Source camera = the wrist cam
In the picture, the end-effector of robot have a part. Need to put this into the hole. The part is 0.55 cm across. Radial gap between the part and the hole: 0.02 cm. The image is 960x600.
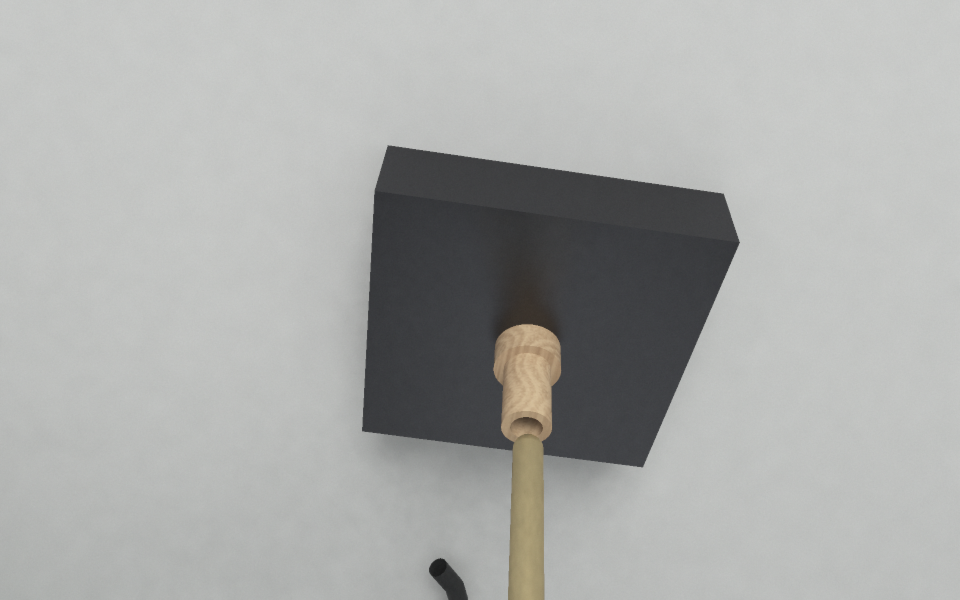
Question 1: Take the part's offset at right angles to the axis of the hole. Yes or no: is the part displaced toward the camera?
No
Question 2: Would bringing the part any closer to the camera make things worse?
No
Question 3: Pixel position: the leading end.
[528, 437]
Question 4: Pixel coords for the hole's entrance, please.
[526, 427]
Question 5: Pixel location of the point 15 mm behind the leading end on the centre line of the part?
[527, 507]
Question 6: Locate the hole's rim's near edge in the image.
[526, 417]
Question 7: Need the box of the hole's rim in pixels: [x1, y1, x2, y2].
[510, 417, 542, 438]
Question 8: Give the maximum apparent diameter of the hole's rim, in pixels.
33
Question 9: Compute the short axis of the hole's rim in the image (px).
21
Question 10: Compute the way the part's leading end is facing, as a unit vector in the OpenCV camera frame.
[0.06, -0.65, 0.76]
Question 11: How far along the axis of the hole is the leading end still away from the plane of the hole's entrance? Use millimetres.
2 mm
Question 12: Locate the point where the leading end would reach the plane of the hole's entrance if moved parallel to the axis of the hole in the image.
[528, 430]
